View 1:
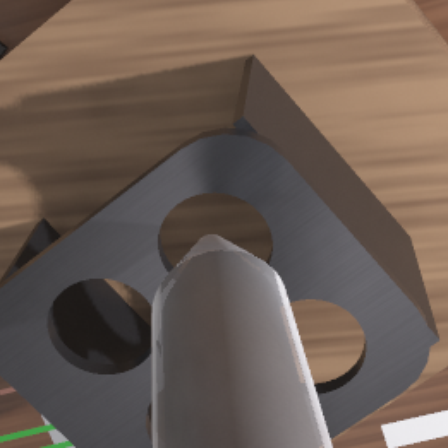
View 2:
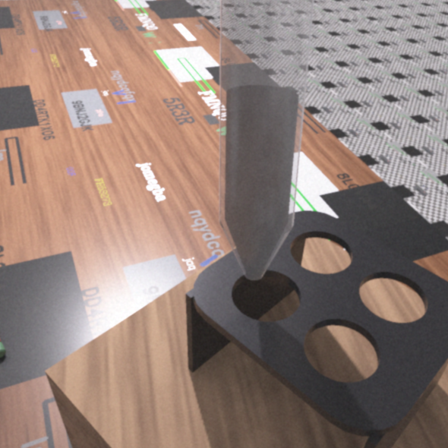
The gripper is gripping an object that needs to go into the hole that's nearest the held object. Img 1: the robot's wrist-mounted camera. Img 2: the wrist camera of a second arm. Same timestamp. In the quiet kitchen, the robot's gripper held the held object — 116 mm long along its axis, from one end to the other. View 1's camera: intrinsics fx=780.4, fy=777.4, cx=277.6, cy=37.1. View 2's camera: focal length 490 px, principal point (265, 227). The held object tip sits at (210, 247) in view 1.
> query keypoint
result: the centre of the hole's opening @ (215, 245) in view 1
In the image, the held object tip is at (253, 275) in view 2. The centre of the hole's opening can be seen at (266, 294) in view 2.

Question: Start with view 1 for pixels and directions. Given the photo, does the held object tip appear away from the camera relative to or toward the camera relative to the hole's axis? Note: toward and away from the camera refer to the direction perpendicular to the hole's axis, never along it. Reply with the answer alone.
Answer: Toward
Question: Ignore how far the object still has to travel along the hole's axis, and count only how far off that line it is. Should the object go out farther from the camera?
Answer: Yes
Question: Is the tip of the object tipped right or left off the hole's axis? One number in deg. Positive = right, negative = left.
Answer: -10
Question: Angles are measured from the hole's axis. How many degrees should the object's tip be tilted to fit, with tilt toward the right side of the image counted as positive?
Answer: 10°
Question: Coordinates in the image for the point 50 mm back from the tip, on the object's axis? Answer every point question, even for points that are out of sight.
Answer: (237, 421)
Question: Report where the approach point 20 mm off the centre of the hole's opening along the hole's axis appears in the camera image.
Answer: (205, 297)
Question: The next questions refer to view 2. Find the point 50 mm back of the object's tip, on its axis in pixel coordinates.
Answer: (260, 140)
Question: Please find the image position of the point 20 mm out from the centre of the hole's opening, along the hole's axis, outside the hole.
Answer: (271, 254)
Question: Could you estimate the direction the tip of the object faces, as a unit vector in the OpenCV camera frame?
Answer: [-0.05, 0.87, 0.49]
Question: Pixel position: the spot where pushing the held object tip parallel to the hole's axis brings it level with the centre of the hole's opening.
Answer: (251, 294)
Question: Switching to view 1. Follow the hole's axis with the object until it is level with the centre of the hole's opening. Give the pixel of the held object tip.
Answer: (215, 223)
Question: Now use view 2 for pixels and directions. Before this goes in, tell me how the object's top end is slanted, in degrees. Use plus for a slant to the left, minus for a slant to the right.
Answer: +2°
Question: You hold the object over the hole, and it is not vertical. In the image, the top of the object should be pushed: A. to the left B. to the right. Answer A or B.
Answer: B
